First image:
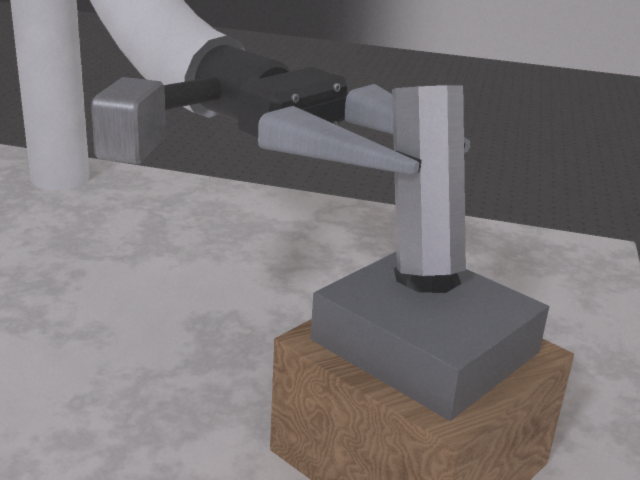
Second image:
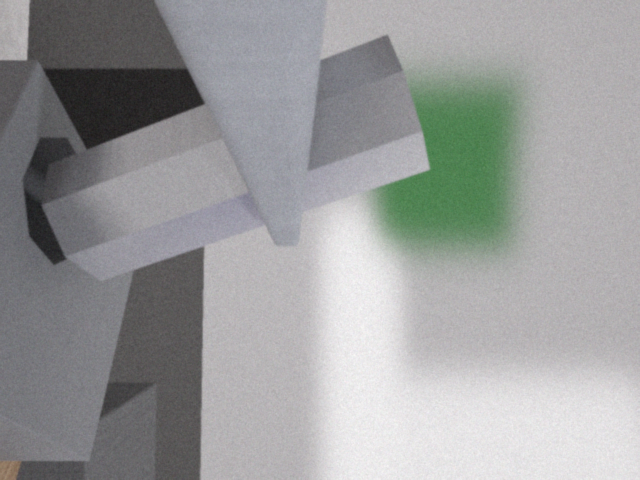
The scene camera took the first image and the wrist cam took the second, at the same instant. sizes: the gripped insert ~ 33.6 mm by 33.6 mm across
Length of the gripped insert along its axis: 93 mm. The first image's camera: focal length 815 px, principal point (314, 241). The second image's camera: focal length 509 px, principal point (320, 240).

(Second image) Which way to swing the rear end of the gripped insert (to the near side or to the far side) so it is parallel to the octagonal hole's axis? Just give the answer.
far side
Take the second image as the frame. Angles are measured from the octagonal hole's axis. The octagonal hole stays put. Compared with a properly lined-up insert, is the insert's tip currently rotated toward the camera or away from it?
The tip is rotated 7.9° away from the camera.
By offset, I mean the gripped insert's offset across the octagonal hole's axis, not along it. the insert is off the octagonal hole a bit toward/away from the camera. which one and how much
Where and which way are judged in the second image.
away, 1.1 mm
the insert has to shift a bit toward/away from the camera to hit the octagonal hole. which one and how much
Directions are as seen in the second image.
toward, 1.1 mm
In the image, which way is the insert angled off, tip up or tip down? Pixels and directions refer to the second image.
Tip down
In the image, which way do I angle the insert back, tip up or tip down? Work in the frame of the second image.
Tip up
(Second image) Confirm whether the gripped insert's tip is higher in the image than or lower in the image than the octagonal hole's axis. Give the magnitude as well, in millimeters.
lower, 5.5 mm
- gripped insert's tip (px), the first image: (430, 269)
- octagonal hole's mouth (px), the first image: (427, 276)
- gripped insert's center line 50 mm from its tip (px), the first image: (428, 173)
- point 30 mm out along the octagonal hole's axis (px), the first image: (434, 225)
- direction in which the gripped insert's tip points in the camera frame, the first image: [0.04, 0.99, 0.14]
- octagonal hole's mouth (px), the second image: (60, 199)
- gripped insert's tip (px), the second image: (88, 219)
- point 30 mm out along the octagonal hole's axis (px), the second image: (167, 199)
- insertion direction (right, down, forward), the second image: [-1.00, 0.00, 0.00]
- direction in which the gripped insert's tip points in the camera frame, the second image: [-0.94, 0.31, 0.15]
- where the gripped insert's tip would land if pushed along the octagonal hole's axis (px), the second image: (63, 219)
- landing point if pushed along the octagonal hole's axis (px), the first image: (429, 281)
